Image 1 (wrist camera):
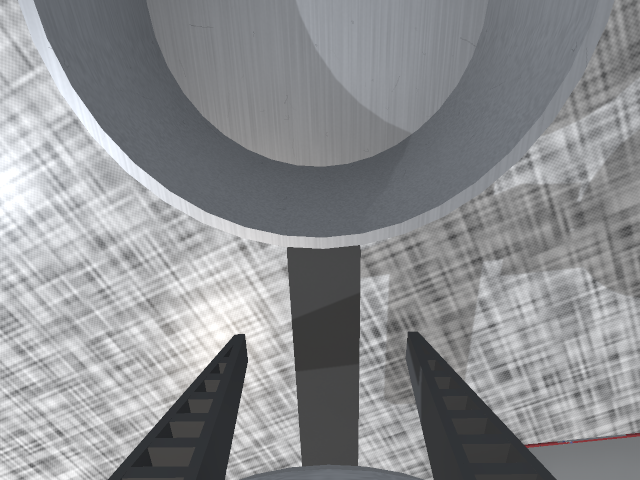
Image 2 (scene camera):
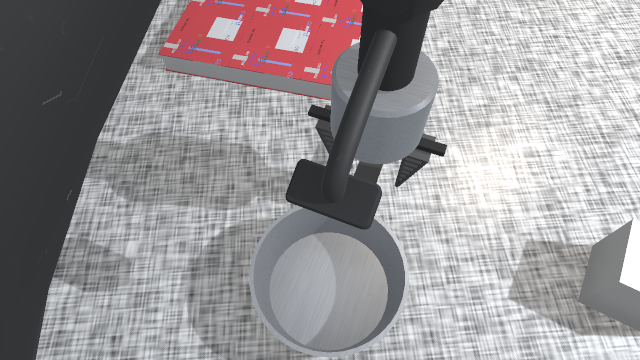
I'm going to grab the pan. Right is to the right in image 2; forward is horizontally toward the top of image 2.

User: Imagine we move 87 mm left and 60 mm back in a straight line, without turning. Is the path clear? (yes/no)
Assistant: no
